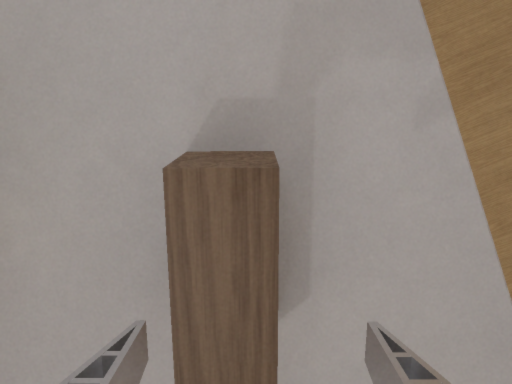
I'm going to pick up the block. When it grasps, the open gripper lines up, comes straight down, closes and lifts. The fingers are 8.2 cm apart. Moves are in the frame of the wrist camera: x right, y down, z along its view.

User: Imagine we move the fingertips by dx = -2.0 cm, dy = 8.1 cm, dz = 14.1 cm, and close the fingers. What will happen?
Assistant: The fingers miss it, and close on air.

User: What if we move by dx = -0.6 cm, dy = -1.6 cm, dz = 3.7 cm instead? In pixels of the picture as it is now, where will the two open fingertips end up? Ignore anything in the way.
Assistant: (156, 277) and (332, 278)

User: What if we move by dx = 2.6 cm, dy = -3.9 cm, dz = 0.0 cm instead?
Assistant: (217, 236) and (436, 237)
